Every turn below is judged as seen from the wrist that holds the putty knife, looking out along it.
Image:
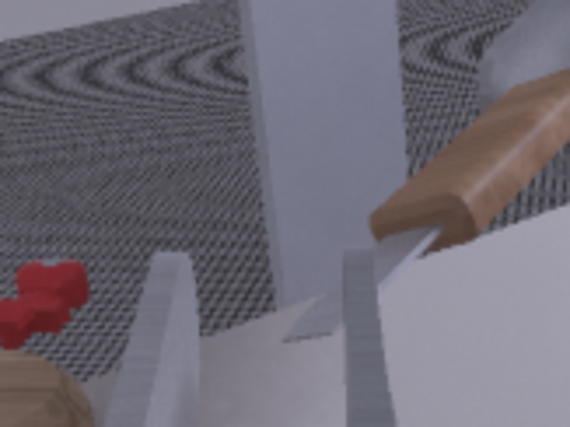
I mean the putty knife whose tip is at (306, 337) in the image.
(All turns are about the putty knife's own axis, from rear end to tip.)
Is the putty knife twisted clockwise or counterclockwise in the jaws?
Clockwise
